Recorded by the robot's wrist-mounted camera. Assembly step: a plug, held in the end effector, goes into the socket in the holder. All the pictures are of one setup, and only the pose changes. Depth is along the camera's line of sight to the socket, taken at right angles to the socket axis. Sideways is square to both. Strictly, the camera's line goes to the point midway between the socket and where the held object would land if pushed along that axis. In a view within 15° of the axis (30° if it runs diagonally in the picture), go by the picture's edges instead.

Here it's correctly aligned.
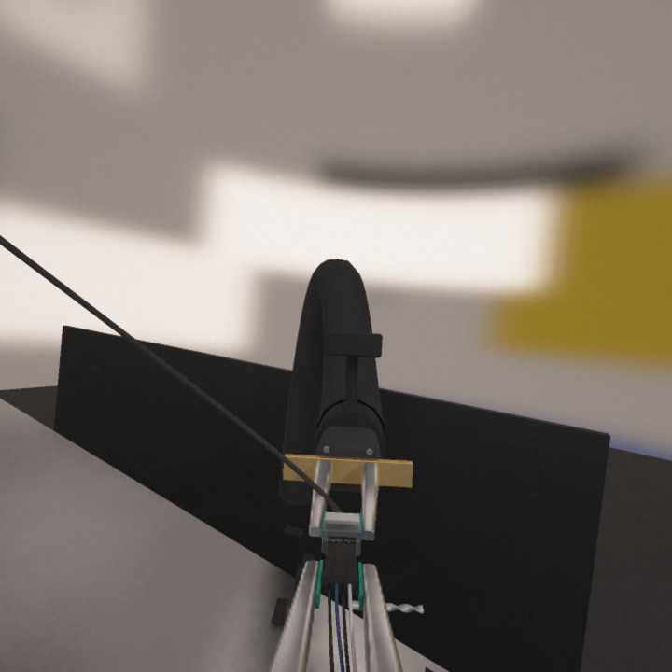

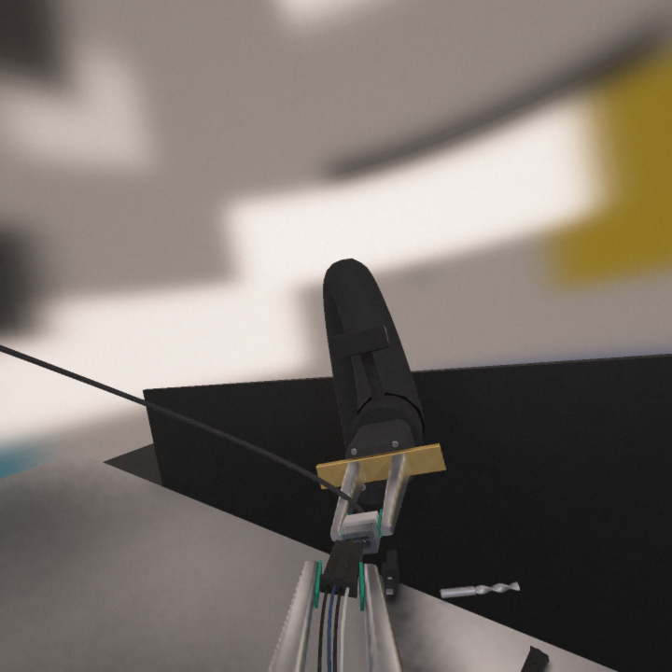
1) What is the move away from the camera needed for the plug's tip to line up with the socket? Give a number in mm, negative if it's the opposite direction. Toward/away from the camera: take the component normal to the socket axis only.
2.8
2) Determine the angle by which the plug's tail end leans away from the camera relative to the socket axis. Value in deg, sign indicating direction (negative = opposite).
1
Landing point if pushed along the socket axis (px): [353, 535]
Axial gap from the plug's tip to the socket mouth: 10.8 mm

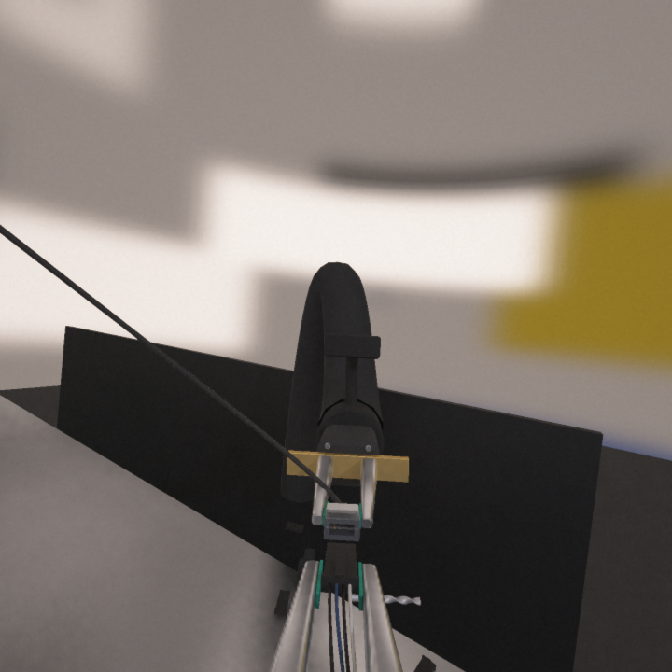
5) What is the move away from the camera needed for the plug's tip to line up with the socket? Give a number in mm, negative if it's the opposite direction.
0.0
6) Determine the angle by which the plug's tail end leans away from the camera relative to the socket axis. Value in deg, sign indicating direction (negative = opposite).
0
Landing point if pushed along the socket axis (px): [341, 529]
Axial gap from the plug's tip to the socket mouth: 20.3 mm

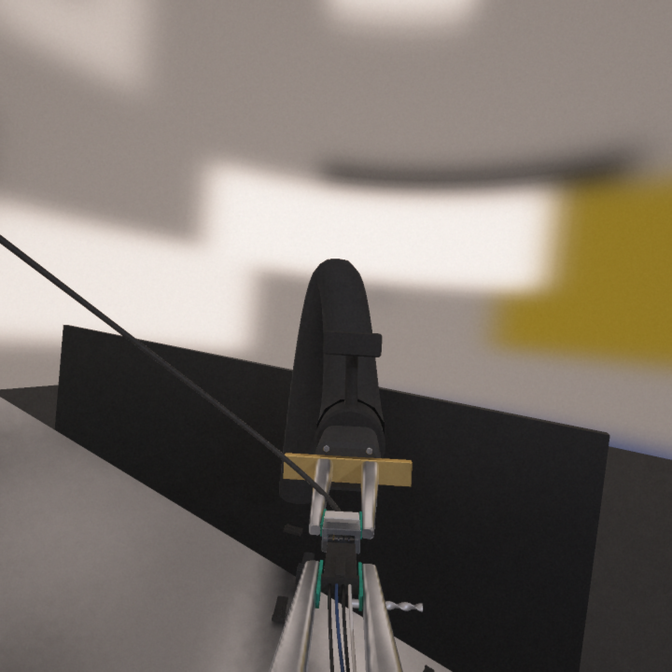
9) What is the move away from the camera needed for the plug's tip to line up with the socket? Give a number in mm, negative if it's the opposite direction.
0.0
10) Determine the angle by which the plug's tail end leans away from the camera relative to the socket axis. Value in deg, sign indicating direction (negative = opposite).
0
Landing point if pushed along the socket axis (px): [341, 541]
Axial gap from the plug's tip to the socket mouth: 7.1 mm

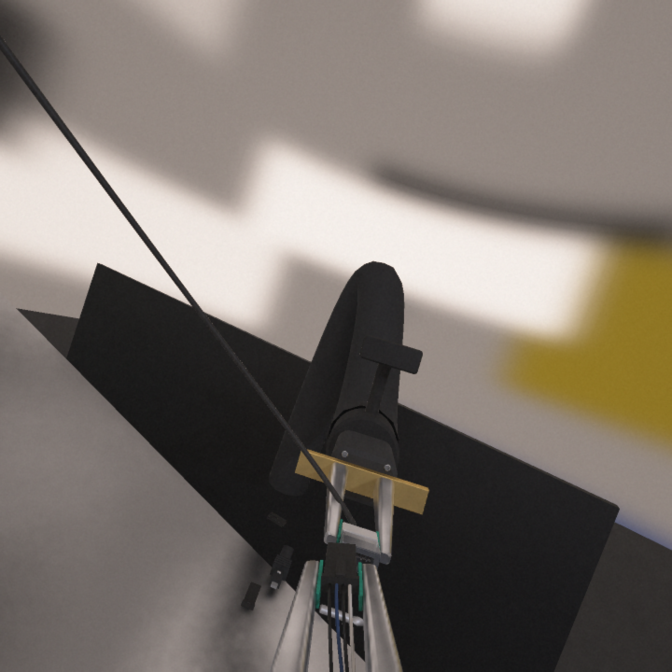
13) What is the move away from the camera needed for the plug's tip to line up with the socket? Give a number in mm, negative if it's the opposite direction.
4.9
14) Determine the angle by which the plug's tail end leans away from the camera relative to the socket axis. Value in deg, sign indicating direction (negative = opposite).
0
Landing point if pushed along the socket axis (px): [341, 548]
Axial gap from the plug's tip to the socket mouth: 0.2 mm

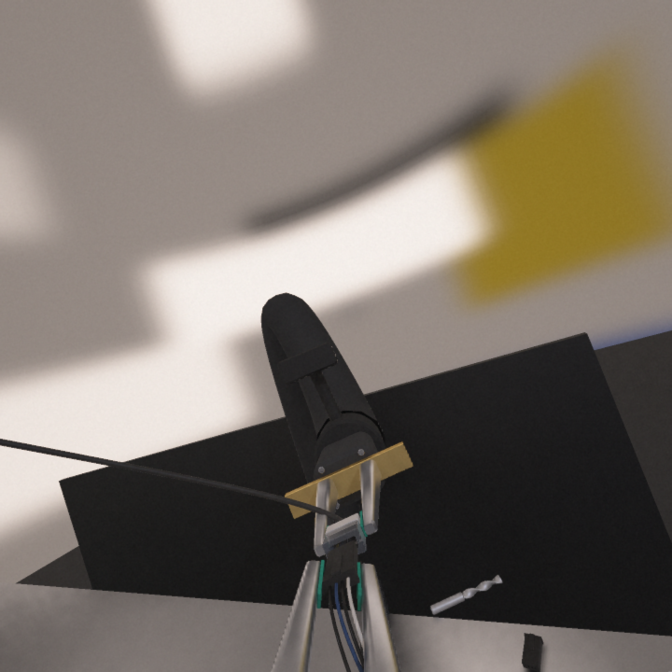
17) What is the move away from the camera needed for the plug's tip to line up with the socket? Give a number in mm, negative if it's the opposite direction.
-0.1
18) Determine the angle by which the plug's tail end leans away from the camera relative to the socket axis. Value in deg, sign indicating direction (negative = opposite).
0
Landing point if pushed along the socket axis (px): [343, 547]
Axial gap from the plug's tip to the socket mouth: 3.3 mm

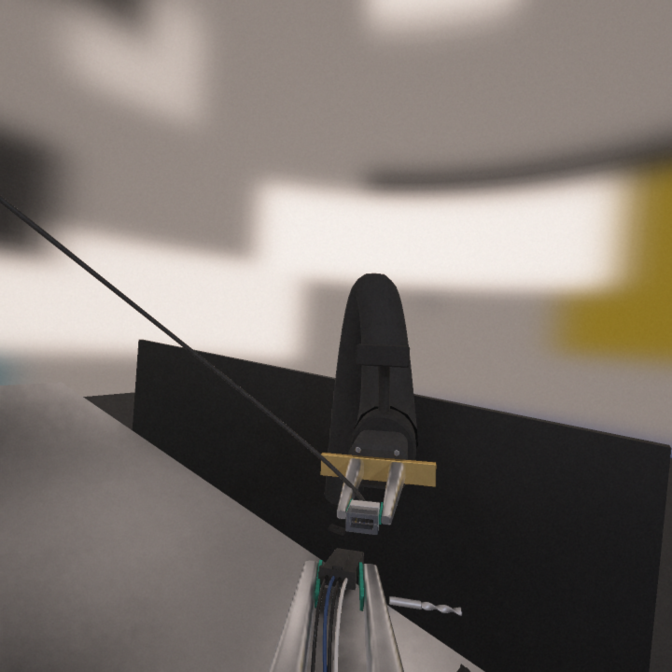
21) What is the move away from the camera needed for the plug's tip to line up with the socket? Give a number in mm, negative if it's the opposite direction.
0.5
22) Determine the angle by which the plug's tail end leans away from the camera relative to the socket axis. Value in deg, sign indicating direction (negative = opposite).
-8
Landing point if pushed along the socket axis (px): [359, 521]
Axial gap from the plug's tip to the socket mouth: 41.2 mm

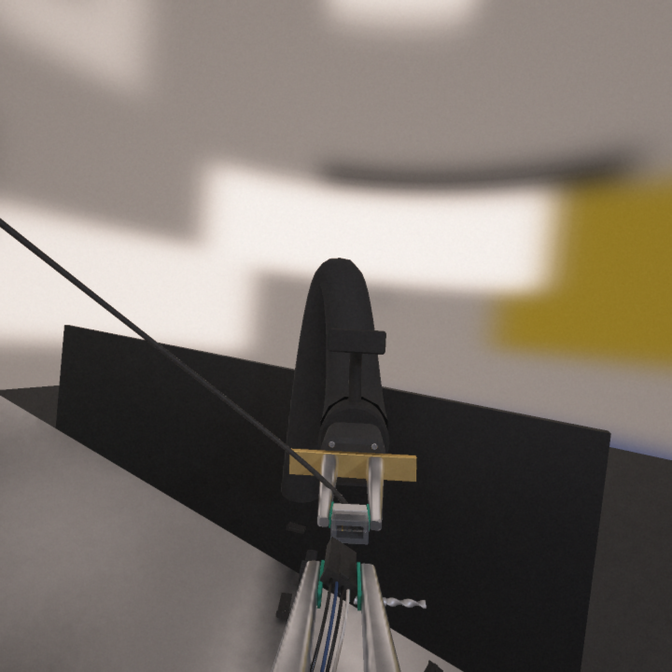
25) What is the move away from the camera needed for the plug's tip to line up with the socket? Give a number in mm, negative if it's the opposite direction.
-3.5
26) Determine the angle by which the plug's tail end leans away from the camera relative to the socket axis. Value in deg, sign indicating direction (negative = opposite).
0
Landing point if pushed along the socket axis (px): [341, 539]
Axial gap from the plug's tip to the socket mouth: 9.3 mm
